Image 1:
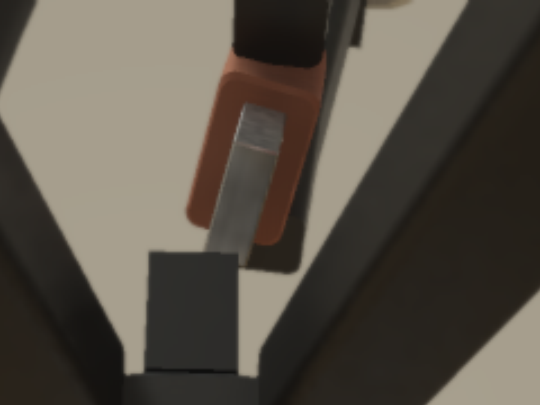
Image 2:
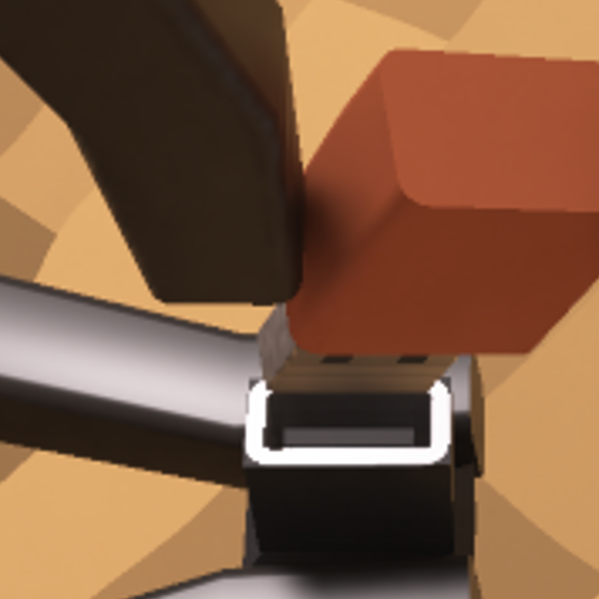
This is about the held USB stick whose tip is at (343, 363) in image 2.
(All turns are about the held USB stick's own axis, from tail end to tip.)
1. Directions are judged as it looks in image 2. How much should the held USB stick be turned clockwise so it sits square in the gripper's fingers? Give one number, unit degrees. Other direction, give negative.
10
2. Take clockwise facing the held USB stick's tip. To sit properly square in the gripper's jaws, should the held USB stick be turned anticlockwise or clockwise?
anticlockwise
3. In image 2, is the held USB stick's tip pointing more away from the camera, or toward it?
away
